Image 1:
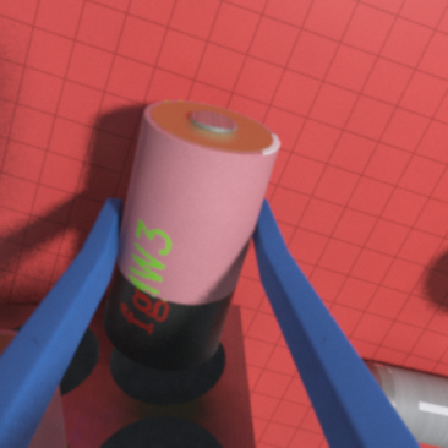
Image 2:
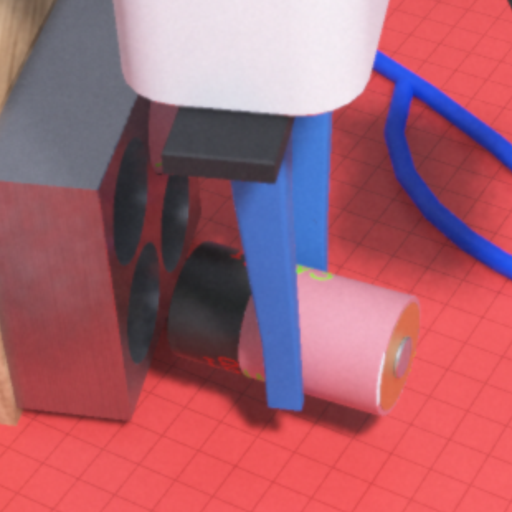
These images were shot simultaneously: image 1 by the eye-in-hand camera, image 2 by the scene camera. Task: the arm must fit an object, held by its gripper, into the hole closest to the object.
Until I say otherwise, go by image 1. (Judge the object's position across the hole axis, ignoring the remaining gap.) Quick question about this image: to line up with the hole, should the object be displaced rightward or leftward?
It should be displaced rightward.
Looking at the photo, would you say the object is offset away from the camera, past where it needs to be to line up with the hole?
No
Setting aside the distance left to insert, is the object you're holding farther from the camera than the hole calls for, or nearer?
Nearer
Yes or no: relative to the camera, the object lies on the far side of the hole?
No
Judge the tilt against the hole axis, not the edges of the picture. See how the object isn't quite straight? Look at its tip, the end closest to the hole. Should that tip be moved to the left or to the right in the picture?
Right
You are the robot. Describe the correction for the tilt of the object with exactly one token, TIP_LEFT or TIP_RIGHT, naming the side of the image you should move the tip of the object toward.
TIP_RIGHT
